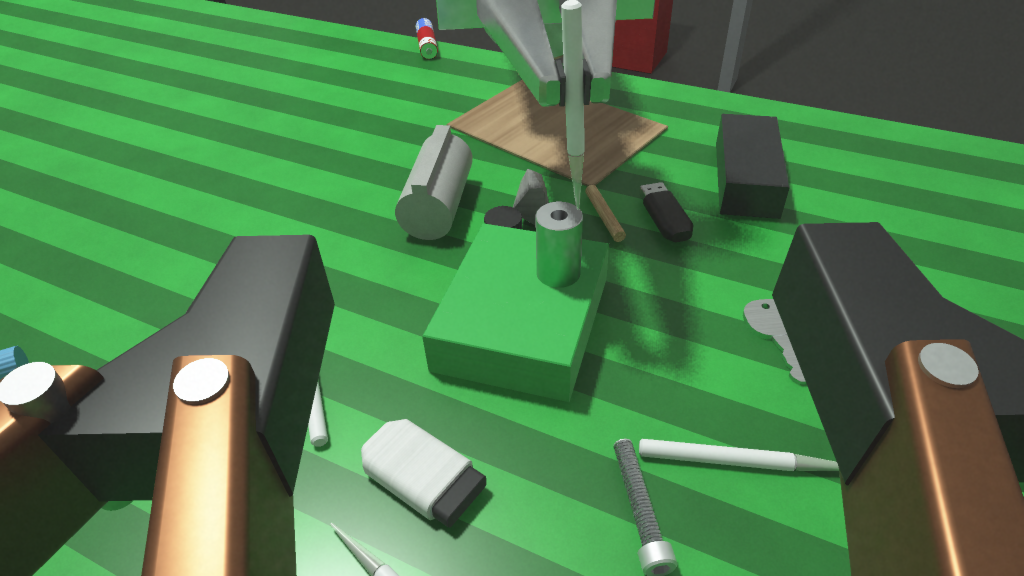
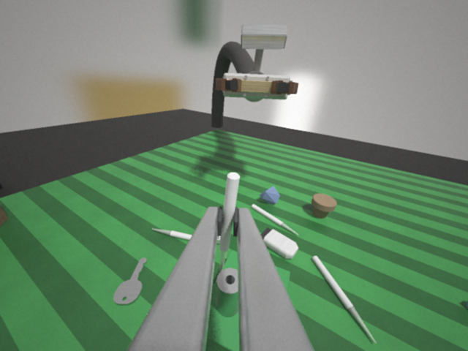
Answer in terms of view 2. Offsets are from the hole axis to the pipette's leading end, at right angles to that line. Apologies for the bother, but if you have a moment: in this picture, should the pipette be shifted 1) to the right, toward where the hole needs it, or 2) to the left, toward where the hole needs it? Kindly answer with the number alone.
1
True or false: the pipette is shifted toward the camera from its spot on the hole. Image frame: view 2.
False
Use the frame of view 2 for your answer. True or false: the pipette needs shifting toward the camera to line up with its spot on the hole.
True
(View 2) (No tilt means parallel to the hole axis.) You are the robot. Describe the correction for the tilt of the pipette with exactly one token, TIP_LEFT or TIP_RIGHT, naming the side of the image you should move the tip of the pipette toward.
TIP_RIGHT
